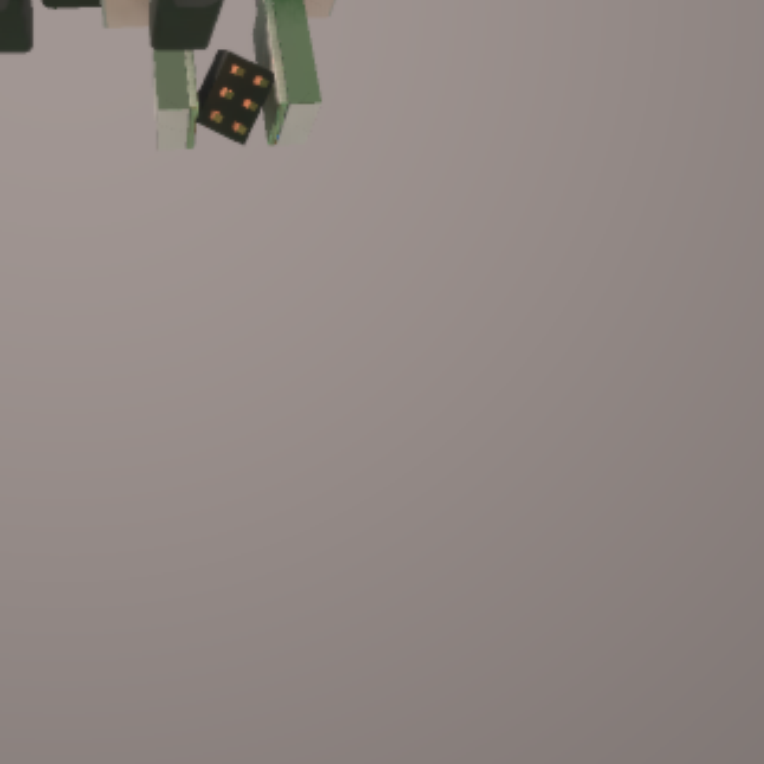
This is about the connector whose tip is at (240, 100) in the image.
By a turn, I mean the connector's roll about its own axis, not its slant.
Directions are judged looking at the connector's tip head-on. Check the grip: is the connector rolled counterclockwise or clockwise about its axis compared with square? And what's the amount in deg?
Clockwise, 29°
